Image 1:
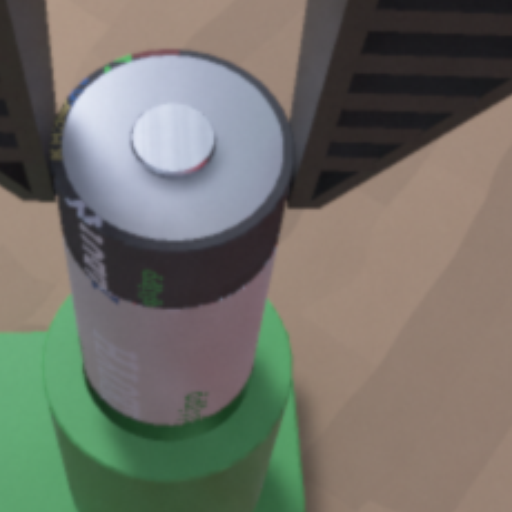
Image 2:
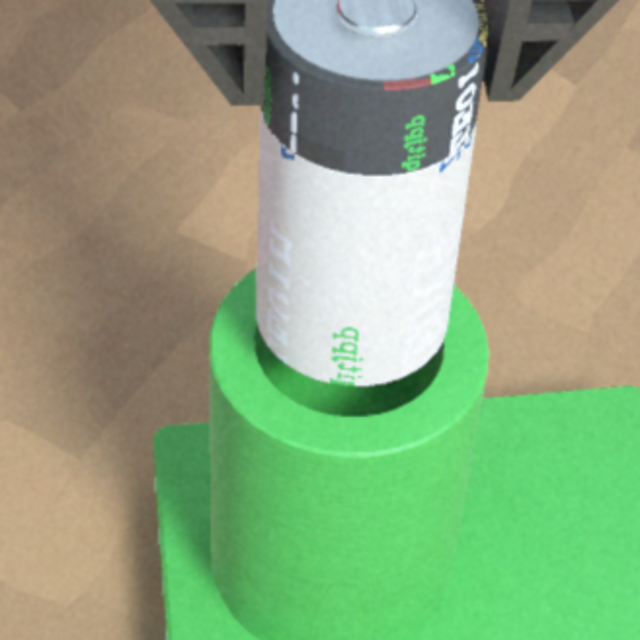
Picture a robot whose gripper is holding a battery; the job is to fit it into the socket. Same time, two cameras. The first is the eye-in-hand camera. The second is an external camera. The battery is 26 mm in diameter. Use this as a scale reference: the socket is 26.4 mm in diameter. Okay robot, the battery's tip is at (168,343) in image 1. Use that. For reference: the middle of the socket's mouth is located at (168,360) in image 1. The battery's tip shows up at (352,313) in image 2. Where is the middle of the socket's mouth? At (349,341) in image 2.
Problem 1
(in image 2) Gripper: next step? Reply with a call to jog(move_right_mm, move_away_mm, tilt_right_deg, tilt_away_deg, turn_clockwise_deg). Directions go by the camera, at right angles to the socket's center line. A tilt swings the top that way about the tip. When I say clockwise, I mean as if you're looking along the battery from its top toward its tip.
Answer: jog(0.0, 0.1, 0, 0, 0)
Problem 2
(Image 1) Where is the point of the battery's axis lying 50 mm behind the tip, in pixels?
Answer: (173,144)
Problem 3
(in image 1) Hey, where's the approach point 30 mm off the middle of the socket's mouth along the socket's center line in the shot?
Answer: (170,265)
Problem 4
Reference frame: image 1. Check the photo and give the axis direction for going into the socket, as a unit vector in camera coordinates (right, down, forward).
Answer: [-0.04, 0.40, 0.92]
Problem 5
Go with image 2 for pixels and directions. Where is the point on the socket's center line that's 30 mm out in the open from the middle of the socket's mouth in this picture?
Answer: (362,182)
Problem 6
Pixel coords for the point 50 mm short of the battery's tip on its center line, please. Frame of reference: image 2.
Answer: (376,14)
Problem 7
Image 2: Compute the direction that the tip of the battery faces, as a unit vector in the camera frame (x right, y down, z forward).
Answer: [-0.06, 0.73, 0.68]
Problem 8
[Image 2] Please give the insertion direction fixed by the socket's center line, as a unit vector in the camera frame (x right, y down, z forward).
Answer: [-0.06, 0.73, 0.68]
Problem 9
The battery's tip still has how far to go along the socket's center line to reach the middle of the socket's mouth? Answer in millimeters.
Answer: 5.9 mm
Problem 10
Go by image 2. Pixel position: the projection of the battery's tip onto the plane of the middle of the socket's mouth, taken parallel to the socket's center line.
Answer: (349,342)
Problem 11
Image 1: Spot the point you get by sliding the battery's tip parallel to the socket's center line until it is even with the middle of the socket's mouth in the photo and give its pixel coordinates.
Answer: (168,360)
